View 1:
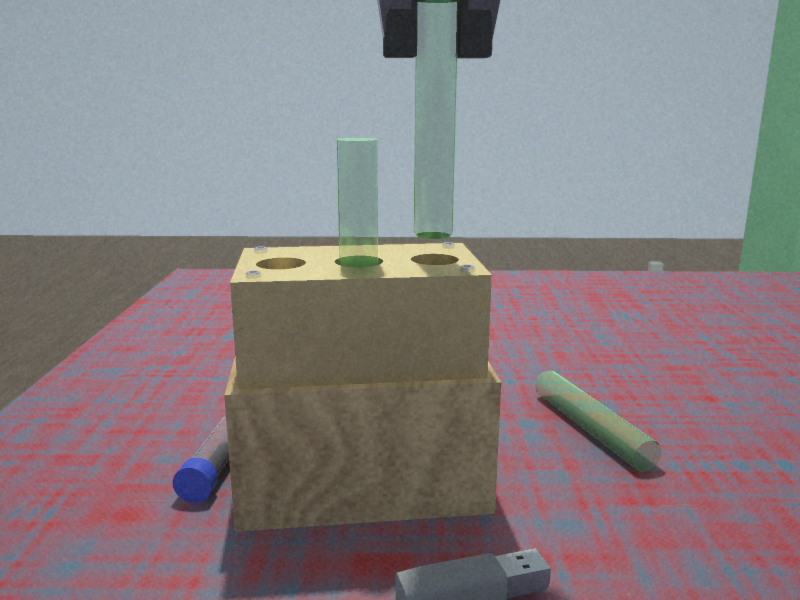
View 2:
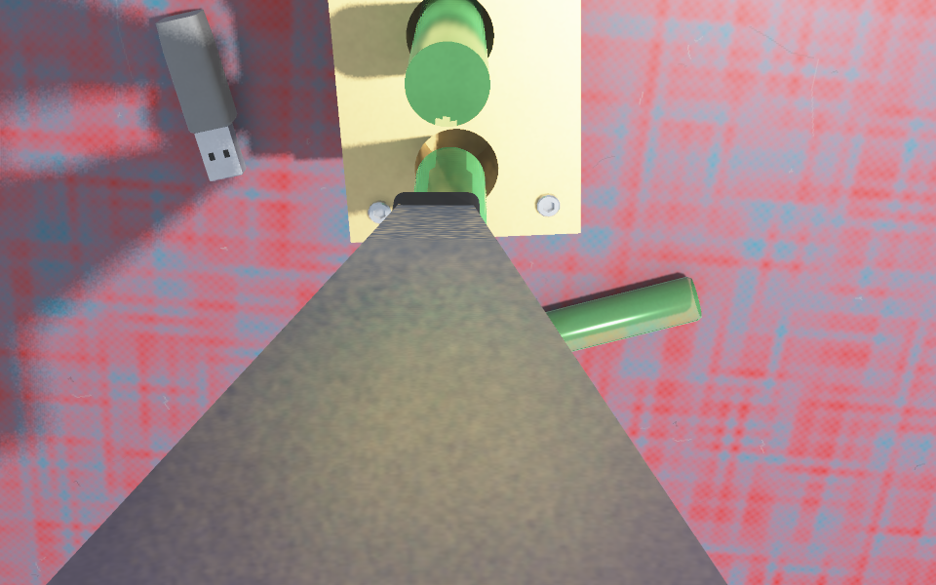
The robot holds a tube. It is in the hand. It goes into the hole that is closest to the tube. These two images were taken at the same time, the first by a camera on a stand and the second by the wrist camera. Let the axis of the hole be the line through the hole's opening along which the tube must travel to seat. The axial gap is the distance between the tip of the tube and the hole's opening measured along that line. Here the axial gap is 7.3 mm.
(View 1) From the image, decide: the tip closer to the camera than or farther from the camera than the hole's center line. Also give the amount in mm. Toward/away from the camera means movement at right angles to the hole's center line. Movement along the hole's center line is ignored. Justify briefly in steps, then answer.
View 1: tip at [433, 235], hole at [434, 259]
View 2: tip at [450, 178], hole at [456, 169]
Let g be the gap along the axis, d the offset away from view 1's camera, and s the offset to the right in view 1
s ≈ -0.6 mm
In view 1 it looks 6.9 mm out along the axis: 0.97 g + 0.24 d = 6.9
In view 2 it looks -1.0 mm across the axis (right is positive): 0.99 d - 0.11 s = -1.0
Solving: g = 7.4 mm, d = -1.1 mm
Answer: 1.1 mm closer

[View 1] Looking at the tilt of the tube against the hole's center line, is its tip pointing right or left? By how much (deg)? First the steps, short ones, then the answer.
Tip at [433, 235]
50 mm back along its center line: [436, 50]
If it were straight, that would be at [436, 50]
The difference has a component of 0.3 px right
At about 3.76 px/mm, that's 0.3 / 3.76 = 0.1 mm
Its back end leans asin(0.1 / 50) = 0° that way
Answer: 0 degrees

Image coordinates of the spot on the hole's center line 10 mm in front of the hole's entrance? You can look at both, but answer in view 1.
[435, 225]

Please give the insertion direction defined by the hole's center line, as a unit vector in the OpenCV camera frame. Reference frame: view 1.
[0.00, 0.96, 0.29]

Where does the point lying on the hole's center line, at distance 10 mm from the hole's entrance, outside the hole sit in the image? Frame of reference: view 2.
[456, 188]

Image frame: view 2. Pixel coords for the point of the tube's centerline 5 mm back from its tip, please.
[450, 188]

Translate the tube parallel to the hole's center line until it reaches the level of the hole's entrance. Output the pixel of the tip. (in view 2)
[450, 165]

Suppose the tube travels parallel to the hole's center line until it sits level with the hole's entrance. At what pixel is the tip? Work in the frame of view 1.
[432, 260]
